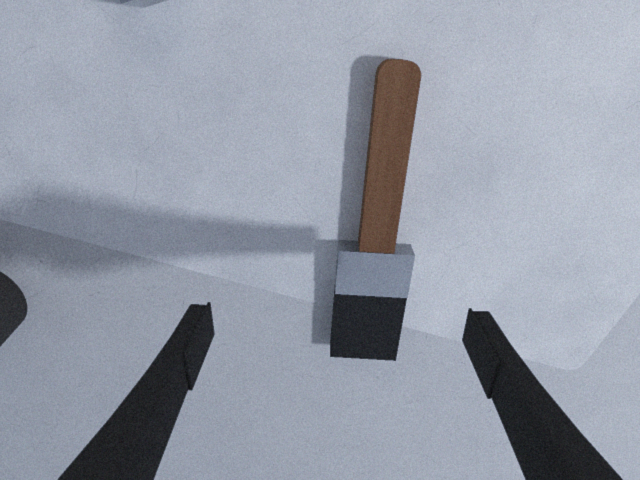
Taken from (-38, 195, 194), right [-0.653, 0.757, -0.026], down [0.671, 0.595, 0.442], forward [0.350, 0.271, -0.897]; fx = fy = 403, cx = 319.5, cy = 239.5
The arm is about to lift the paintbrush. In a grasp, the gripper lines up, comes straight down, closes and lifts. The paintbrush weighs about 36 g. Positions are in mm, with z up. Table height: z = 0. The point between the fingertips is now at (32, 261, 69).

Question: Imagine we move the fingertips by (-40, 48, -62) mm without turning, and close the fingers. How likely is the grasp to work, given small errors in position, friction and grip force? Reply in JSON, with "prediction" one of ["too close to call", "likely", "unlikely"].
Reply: {"prediction": "unlikely"}

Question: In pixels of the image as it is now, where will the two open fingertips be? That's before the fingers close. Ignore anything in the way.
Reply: (362, 249) and (549, 252)

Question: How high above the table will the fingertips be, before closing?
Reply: 6 mm

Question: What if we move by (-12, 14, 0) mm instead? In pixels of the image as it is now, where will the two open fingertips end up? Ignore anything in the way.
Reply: (260, 320) and (513, 326)

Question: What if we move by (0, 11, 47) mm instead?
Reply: (201, 439) and (539, 449)

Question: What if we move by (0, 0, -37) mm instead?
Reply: (233, 269) and (441, 274)

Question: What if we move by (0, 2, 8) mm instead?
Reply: (211, 334) and (475, 341)
